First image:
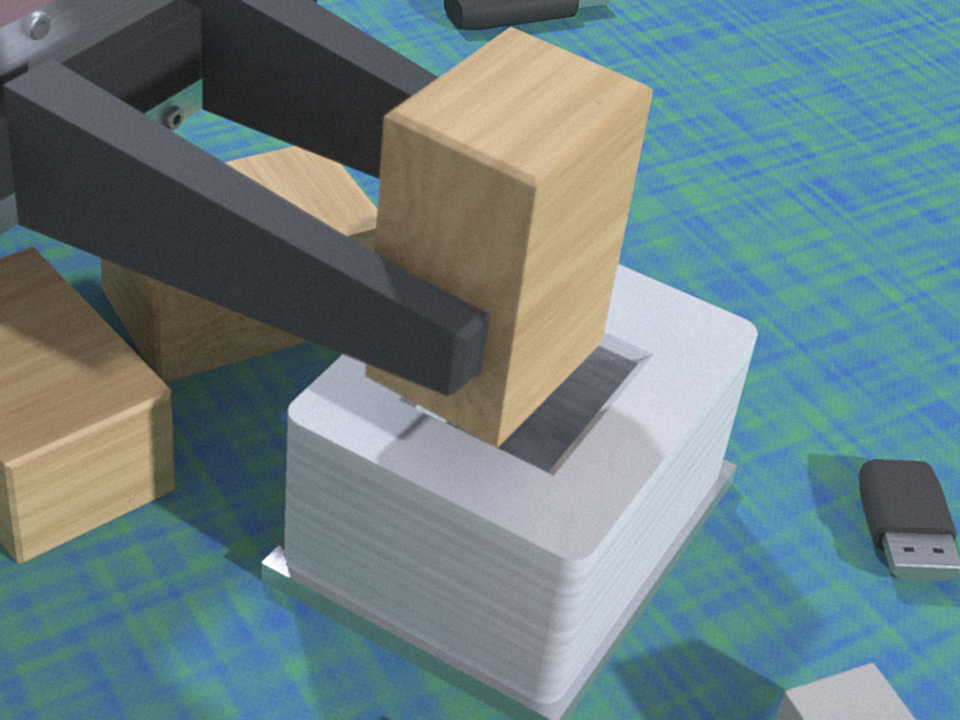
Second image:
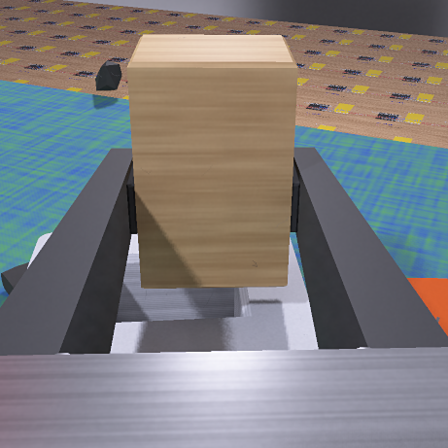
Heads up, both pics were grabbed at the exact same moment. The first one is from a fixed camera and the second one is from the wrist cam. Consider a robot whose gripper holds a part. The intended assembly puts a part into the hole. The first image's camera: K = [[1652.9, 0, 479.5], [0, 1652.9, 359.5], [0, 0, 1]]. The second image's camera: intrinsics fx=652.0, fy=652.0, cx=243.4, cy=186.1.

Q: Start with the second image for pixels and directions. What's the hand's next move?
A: Twist the part 3° counterclockwise, as seen from its top. Shift the part 11.2 mm left and 3.9 mm farther from the camera. Then push it straight in.
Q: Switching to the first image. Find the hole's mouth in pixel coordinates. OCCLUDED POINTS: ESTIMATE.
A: (529, 376)
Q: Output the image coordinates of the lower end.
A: (485, 362)
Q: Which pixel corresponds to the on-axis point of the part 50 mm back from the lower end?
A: (518, 128)
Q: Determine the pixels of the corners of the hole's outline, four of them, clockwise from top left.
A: (512, 297), (640, 355), (549, 464), (413, 398)
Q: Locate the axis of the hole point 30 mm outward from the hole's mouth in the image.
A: (549, 249)
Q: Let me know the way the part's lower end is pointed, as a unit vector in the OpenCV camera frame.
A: [-0.10, 0.74, 0.66]
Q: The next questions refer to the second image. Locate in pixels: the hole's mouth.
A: (172, 283)
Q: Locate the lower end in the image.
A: (214, 259)
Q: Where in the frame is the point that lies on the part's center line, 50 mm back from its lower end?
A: (213, 72)
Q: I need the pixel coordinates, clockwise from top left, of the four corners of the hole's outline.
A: (110, 258), (234, 253), (243, 311), (100, 318)
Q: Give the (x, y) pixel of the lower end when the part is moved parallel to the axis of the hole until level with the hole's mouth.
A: (214, 289)
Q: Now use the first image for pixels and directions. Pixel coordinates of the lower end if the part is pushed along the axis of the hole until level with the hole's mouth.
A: (480, 401)
